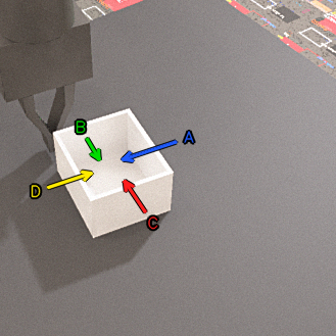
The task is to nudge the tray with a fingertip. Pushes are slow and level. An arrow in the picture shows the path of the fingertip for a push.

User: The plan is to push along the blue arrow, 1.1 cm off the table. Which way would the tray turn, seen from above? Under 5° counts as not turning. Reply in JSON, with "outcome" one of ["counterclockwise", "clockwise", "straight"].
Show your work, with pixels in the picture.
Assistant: The push goes from (175, 142) to (123, 159).
In the picture, it goes mostly left.
The center of mass is at (111, 175). Projected to the push's height, it's at (112, 182).
The push's line passes above the center of mass.
Pushing left, above the center of mass, turns it counterclockwise.
Answer: {"outcome": "counterclockwise"}
